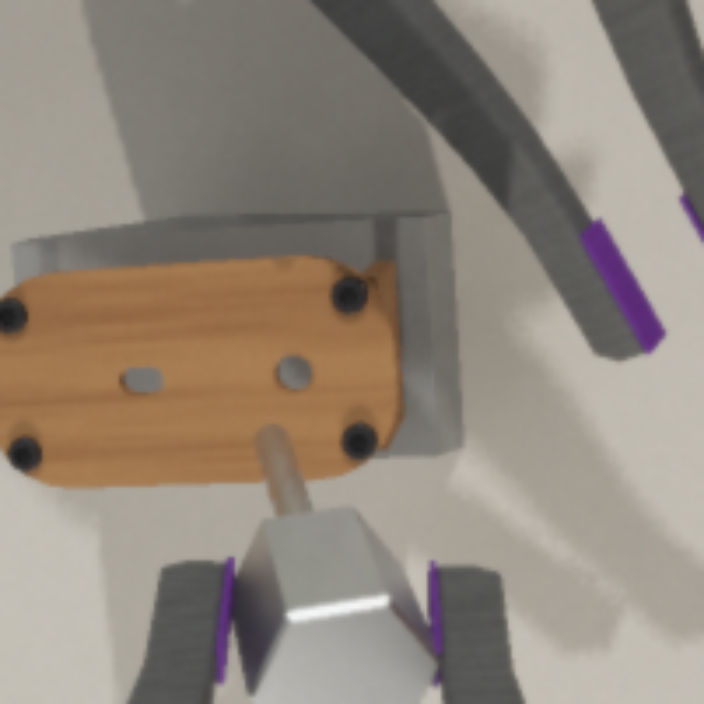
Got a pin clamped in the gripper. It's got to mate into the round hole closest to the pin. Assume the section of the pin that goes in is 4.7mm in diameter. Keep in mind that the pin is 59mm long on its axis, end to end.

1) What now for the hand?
Tilt the pin's back end 18° left and 11° up in the image, pivoting on its leading end. Move the pin 1 mm right and 6 mm up in the image. Then guide it straight in.

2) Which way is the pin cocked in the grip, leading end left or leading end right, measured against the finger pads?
left

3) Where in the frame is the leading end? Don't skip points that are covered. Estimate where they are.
[271, 440]

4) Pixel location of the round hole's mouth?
[292, 373]

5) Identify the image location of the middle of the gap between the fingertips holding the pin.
[331, 576]

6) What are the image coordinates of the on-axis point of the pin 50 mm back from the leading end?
[332, 636]

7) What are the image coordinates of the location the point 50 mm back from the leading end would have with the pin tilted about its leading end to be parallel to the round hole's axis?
[178, 549]

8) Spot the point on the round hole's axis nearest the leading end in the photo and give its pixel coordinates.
[275, 392]

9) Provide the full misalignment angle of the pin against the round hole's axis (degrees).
21°
